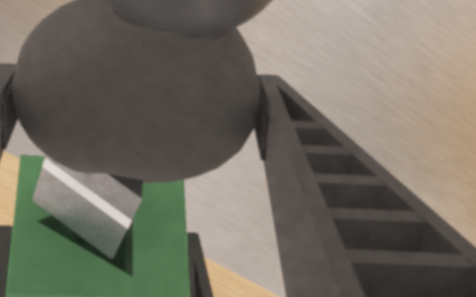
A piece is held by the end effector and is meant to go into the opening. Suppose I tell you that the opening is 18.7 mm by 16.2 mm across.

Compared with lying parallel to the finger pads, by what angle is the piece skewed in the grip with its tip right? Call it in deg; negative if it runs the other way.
-14

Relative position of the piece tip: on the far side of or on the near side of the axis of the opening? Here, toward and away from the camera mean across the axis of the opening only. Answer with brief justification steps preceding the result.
Tip at [87, 211], opening at [100, 223]
Gap along the axis ≈ 2.2 mm
Pushed straight in, it lands at [86, 217]
Its miss has a component of 4.2 px to the far side
Scale that way ≈ 5.35 px/mm
Offset = 4.2 / 5.35 = 0.8 mm
Answer: Far side

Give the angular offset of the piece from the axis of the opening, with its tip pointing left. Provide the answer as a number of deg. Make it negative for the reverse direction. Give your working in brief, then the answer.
Tip at [87, 211]
30 mm back along its center line: [131, 105]
If it were straight, that would be at [99, 102]
The difference has a component of 32.2 px right
At about 7.04 px/mm, that's 32.2 / 7.04 = 4.6 mm
Its tail end leans asin(4.6 / 30) = 9° that way, so its tip points left
Answer: +9

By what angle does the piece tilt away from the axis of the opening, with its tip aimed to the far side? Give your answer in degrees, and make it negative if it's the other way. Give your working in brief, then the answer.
Tip at [87, 211]
30 mm back along its center line: [131, 105]
If it were straight, that would be at [99, 102]
The difference has a component of 3.2 px to the far side
At about 5.66 px/mm, that's 3.2 / 5.66 = 0.6 mm
Its tail end leans asin(0.6 / 30) = 1° that way, so its tip points to the near side
Answer: -1

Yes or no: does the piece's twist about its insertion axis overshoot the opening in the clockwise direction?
Yes

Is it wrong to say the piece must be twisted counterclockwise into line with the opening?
No

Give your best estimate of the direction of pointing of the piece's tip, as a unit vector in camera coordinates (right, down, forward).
[-0.27, 0.67, 0.69]

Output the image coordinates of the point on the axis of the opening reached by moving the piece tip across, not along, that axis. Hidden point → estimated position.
[101, 216]
